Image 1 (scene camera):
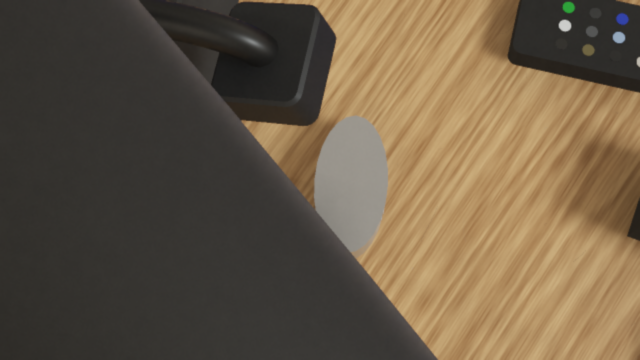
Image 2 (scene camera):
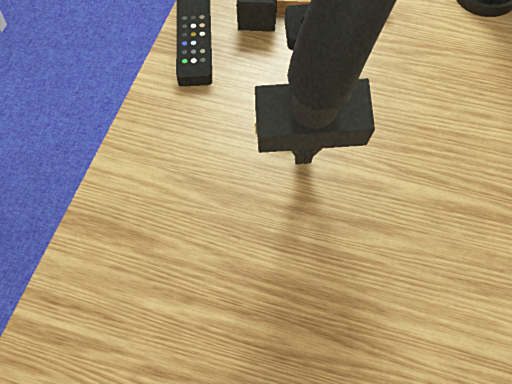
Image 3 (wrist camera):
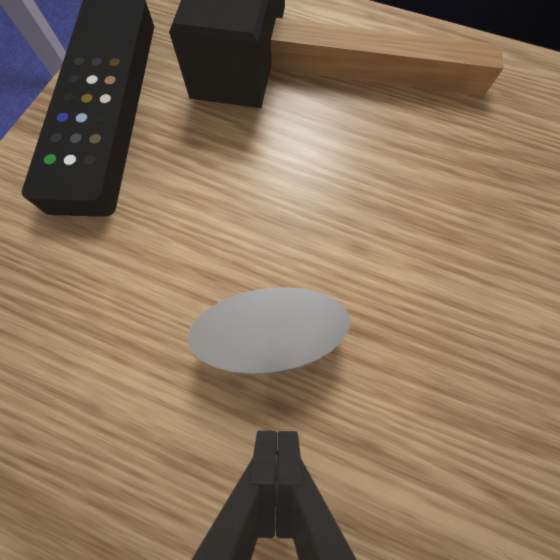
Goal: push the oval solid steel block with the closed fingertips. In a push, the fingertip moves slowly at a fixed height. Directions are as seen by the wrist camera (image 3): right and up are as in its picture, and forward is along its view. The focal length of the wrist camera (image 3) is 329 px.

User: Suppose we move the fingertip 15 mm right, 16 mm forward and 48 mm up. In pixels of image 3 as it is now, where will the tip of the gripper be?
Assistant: [304, 345]

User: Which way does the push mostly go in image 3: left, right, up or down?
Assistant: up

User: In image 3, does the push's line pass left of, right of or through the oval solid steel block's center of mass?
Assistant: Right of it

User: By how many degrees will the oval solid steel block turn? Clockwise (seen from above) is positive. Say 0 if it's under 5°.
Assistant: -29

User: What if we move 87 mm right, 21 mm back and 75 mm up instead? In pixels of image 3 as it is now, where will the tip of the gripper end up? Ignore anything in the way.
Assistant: [485, 297]

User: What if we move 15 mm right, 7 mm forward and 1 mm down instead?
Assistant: [306, 446]

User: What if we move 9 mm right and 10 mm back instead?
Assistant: [295, 463]
